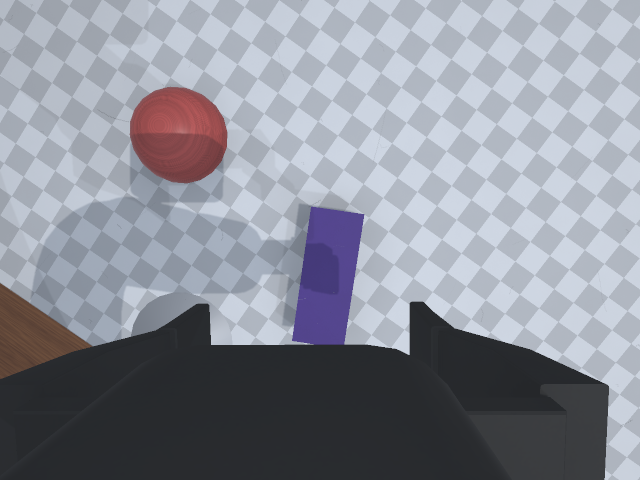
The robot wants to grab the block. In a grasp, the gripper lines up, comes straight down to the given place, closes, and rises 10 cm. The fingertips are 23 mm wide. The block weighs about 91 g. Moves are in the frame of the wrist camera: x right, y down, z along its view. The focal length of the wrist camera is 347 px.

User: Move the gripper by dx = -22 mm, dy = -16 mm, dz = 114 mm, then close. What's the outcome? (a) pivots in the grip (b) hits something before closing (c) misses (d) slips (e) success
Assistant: b
